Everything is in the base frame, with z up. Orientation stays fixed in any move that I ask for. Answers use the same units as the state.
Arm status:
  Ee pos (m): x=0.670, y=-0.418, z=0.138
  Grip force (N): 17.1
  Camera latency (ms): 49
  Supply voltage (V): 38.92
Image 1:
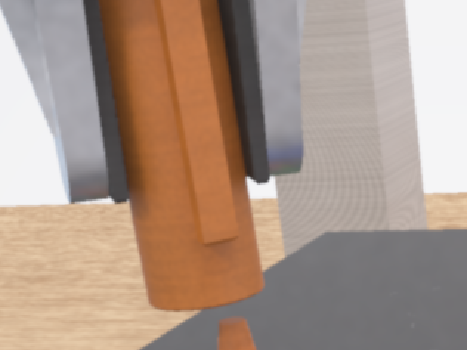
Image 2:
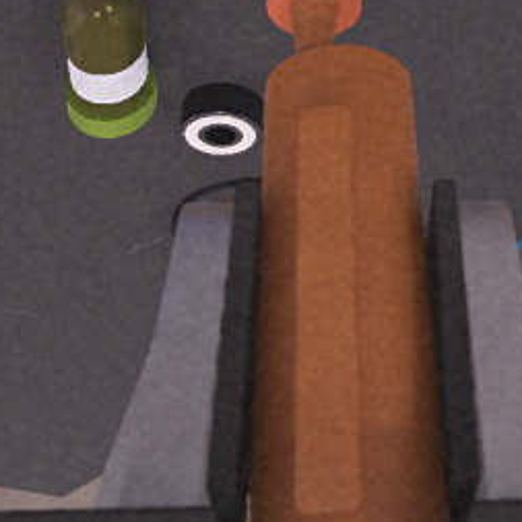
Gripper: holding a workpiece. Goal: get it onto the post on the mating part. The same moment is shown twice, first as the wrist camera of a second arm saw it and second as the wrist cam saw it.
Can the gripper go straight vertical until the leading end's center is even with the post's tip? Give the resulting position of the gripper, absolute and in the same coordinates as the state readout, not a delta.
x=0.670, y=-0.418, z=0.134
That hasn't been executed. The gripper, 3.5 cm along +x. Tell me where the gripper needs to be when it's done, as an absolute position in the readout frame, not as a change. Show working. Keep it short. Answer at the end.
Now at x=0.670, y=-0.418, z=0.138
Move by x=0.035, y=0.000, z=0.000
x: 0.670 + 0.035 = 0.705
y: -0.418 + 0.000 = -0.418
z: 0.138 + 0.000 = 0.138
=> x=0.705, y=-0.418, z=0.138
